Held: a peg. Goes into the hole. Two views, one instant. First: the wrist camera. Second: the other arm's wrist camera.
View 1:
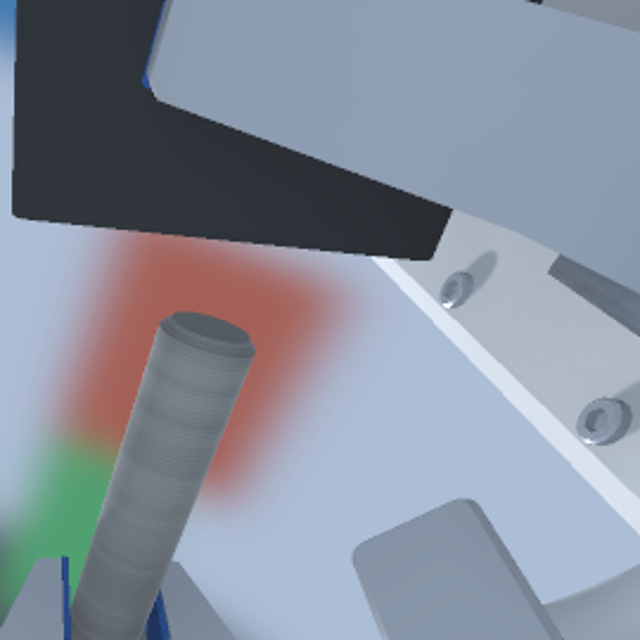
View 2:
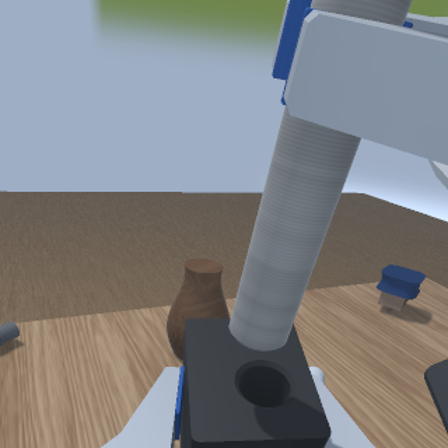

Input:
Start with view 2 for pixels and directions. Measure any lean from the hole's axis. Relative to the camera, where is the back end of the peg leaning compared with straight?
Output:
Away from the camera
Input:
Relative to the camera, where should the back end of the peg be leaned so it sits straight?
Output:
Toward the camera
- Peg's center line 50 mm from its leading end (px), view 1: x=106, y=620
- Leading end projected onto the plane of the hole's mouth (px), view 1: x=241, y=194
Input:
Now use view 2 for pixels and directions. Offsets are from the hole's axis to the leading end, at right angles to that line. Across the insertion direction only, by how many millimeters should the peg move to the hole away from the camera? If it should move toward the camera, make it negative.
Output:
+1.4 mm
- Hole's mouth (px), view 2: x=265, y=382
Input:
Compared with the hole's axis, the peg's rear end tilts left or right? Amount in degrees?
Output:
Right, 4 degrees
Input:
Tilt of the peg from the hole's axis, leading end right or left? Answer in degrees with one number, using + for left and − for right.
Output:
4
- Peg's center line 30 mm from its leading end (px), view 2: x=301, y=192
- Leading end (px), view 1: x=211, y=326
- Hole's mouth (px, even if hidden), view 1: x=248, y=206
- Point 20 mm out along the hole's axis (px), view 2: x=282, y=320
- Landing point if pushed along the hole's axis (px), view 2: x=246, y=382
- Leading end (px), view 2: x=256, y=336
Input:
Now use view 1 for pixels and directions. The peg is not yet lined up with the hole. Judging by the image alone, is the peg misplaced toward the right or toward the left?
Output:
Toward the left
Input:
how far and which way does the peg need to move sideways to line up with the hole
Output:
1.0 mm right
